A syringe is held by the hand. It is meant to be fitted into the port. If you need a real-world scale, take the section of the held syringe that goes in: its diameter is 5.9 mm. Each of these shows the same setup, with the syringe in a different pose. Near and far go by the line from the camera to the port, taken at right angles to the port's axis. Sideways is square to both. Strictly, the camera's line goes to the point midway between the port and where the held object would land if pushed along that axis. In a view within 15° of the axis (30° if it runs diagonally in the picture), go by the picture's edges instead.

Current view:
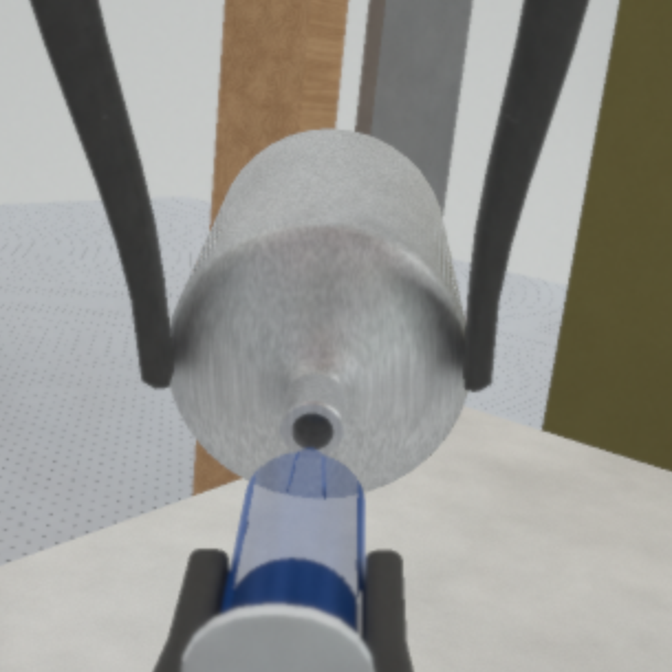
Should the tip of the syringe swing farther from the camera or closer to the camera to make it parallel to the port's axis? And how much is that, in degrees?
0.0°
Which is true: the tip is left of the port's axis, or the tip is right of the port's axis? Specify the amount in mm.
0.0 mm
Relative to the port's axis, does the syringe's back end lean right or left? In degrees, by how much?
0.0°
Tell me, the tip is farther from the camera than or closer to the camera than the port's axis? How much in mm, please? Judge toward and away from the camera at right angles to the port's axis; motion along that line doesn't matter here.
0.0 mm
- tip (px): (309, 460)
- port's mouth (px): (312, 431)
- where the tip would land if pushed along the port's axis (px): (312, 431)

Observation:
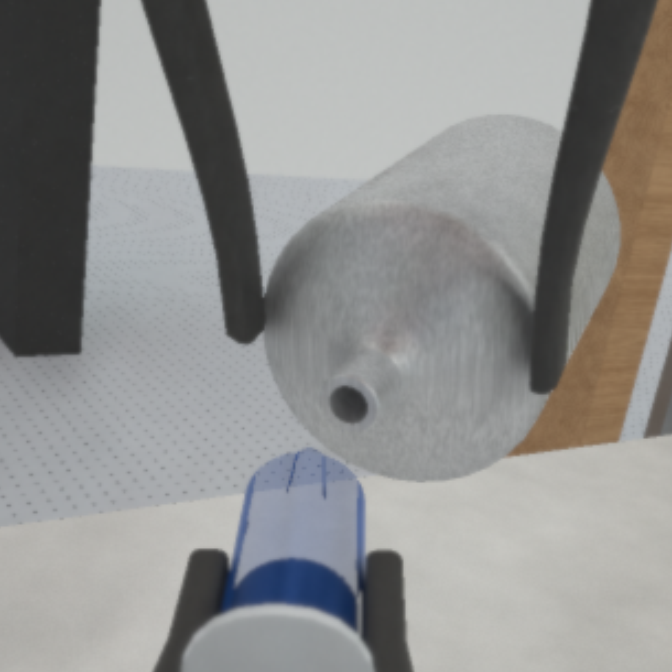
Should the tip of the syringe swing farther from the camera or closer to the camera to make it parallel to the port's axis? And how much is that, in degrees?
13.3° closer
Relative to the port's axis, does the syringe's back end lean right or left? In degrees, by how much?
16.6° right
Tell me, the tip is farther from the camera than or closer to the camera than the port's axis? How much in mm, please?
3.4 mm farther
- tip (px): (309, 460)
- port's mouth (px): (348, 404)
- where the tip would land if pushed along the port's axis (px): (343, 422)

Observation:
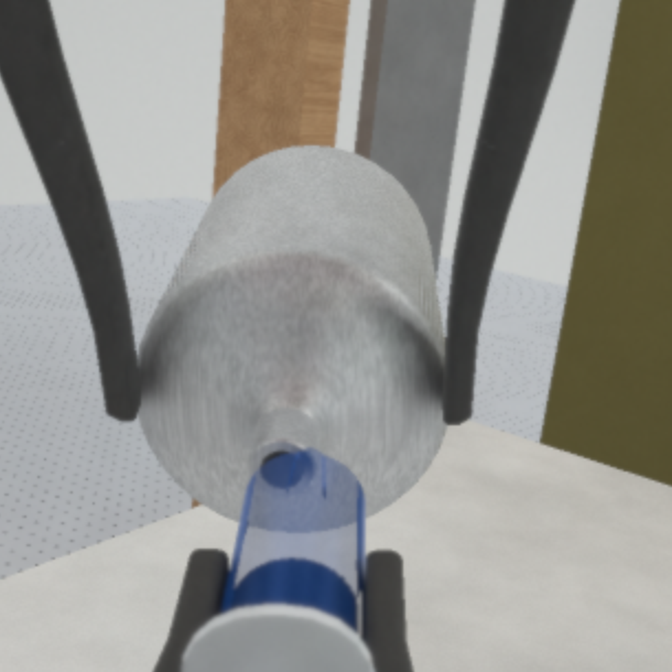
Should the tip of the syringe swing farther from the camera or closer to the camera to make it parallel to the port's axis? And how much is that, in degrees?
0.0°
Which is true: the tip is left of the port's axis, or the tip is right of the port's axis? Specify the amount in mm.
4.1 mm right
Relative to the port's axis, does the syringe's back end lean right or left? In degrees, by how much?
0.2° right
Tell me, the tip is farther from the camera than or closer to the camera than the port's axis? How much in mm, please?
2.4 mm closer
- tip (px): (309, 460)
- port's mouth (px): (281, 470)
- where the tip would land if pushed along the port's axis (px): (309, 460)

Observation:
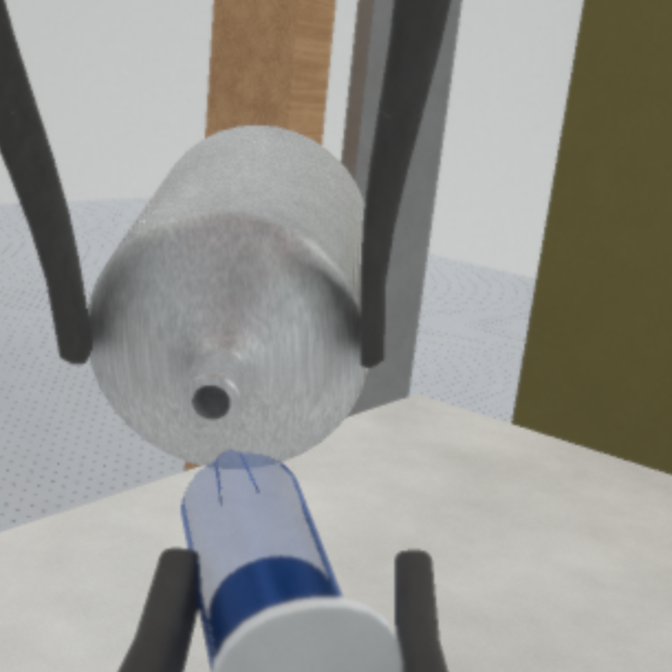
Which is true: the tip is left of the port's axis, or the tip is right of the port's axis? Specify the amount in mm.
5.6 mm right
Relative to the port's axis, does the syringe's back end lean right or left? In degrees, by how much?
14.0° right
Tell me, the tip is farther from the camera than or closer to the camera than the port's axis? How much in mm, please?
4.2 mm closer
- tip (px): (229, 463)
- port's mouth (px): (211, 402)
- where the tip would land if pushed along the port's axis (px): (247, 390)

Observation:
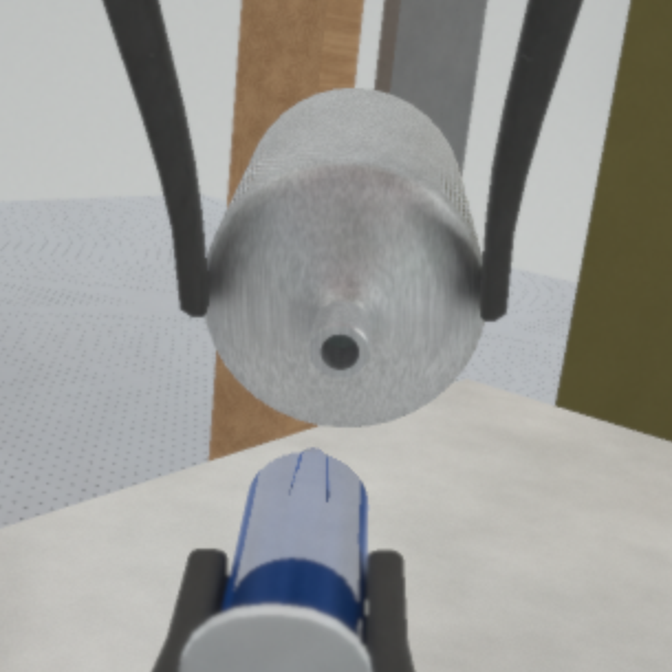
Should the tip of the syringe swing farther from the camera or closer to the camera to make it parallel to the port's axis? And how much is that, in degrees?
0.0°
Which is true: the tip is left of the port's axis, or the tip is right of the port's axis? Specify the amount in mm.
2.5 mm left
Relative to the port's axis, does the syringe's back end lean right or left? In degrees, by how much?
0.0°
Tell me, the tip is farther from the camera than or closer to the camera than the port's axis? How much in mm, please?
6.6 mm farther
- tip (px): (313, 460)
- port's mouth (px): (340, 352)
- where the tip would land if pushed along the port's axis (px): (322, 384)

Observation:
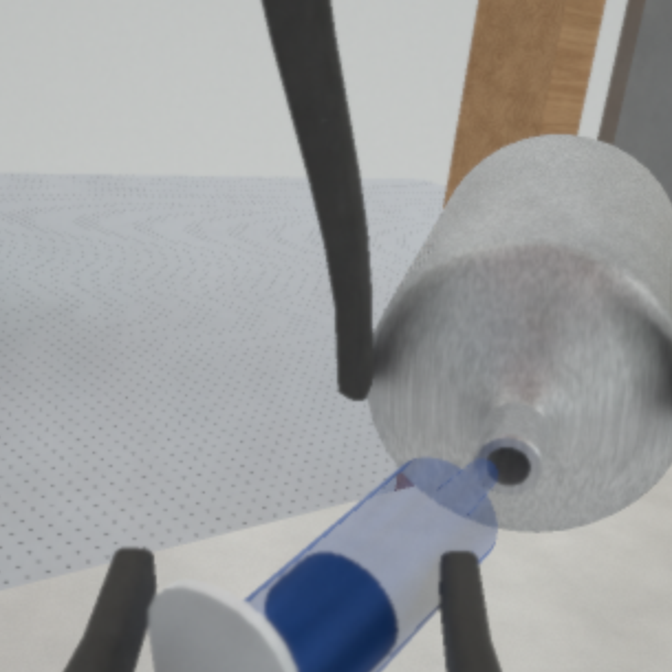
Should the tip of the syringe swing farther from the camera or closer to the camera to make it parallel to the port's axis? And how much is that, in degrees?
4.2° farther
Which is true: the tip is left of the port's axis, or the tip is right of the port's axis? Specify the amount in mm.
3.3 mm left
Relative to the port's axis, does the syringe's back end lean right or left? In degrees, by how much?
19.5° left
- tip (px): (484, 472)
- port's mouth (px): (508, 466)
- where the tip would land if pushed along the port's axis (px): (486, 463)

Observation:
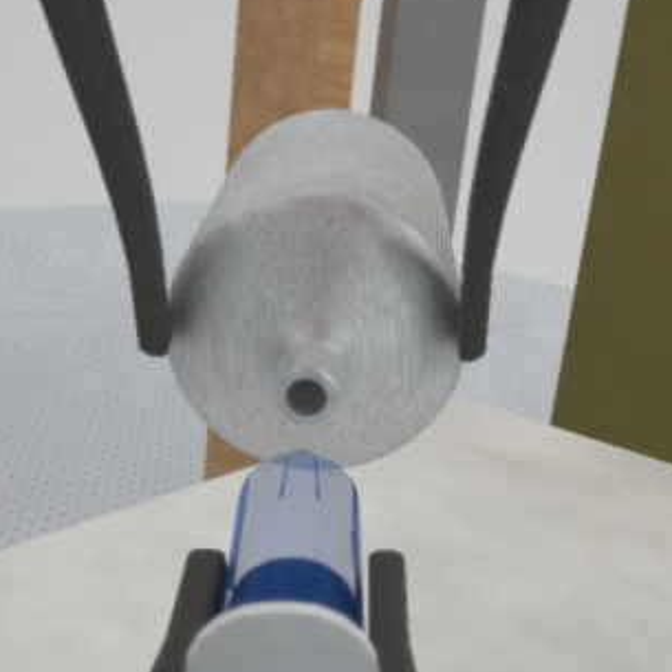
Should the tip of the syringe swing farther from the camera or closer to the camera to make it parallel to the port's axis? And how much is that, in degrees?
0.5° closer
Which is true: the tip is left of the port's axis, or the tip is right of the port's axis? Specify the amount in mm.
0.8 mm right
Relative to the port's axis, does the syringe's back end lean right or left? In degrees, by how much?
2.2° right
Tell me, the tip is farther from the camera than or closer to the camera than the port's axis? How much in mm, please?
4.5 mm farther
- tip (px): (301, 462)
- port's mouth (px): (306, 397)
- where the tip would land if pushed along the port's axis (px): (307, 422)

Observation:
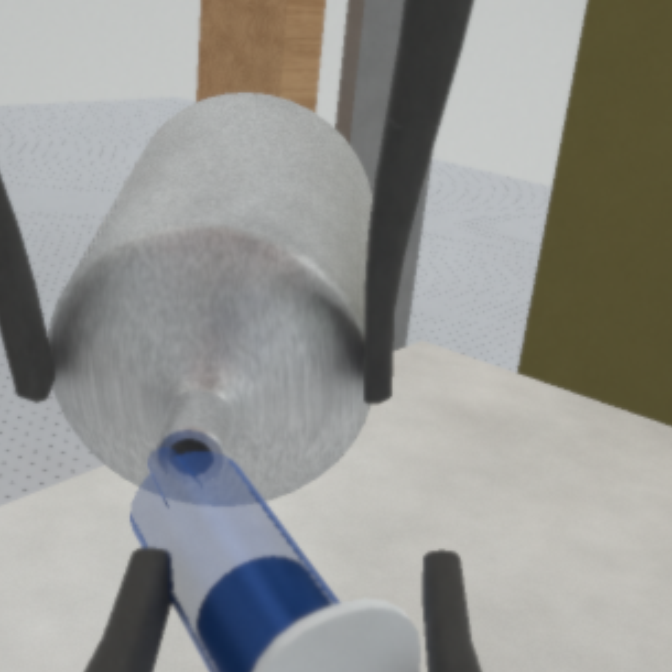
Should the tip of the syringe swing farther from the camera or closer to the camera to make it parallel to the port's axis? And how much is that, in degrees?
10.2° closer
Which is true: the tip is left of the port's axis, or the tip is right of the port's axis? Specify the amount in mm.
4.0 mm left
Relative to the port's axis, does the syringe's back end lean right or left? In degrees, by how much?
25.8° right
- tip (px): (162, 460)
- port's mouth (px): (190, 457)
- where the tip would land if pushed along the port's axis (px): (163, 455)
